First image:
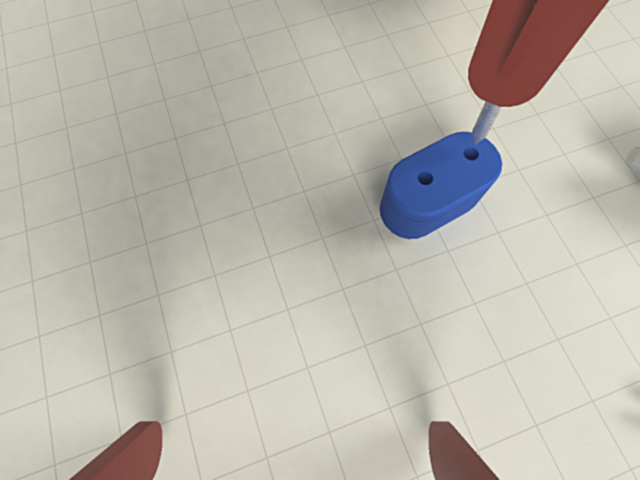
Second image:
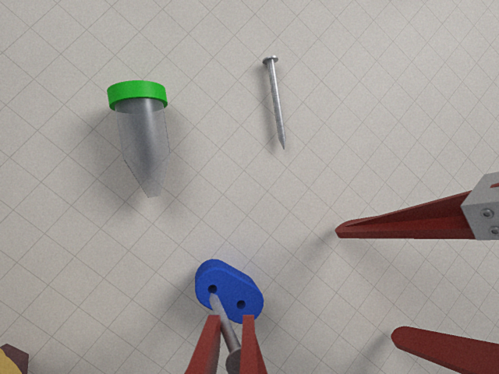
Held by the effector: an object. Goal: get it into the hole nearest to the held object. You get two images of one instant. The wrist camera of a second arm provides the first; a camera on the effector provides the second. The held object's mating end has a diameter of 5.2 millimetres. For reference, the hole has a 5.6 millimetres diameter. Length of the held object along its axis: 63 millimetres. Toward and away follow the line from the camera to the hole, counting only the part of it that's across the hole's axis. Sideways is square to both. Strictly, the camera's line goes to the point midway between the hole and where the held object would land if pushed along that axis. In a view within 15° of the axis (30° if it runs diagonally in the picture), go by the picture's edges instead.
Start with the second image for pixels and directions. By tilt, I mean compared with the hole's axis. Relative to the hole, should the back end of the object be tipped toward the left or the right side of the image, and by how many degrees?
Toward the left side, 5 degrees

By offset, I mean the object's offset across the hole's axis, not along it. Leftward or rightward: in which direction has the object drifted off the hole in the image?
Leftward

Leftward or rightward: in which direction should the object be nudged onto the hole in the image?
Rightward

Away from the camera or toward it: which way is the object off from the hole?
away

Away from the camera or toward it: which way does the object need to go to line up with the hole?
toward

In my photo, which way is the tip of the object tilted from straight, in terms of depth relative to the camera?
Toward the camera

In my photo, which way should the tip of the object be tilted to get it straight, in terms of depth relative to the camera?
Away from the camera
